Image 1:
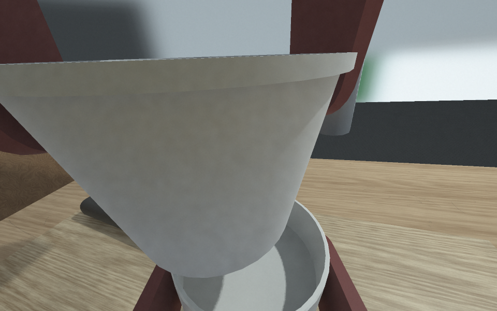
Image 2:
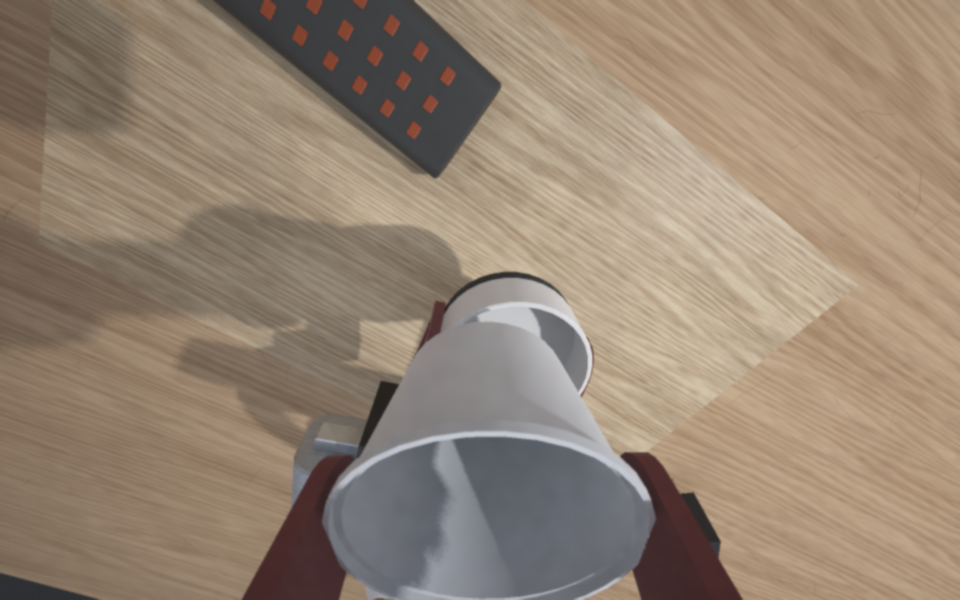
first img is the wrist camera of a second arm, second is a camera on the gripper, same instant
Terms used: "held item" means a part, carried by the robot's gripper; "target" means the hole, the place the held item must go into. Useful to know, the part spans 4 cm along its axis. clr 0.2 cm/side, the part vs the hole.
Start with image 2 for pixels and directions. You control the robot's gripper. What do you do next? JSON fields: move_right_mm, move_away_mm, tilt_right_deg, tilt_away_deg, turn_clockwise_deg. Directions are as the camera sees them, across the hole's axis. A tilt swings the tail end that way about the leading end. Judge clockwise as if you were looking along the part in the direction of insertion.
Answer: {"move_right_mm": 8.5, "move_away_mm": 5.4, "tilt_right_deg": 2, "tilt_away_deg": -1, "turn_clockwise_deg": 0}
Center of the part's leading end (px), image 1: x=217, y=202
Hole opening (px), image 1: x=249, y=232
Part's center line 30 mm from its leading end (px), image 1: x=202, y=105
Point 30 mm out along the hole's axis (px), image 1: x=249, y=151
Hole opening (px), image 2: x=512, y=372
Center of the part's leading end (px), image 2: x=485, y=387
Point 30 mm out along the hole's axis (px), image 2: x=526, y=454
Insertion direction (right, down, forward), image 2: [-0.03, -0.46, 0.89]
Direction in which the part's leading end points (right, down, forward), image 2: [0.00, -0.48, 0.88]
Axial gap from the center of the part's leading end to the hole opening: 11.5 mm
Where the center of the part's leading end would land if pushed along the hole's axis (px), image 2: x=484, y=361
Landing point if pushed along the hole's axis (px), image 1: x=220, y=227
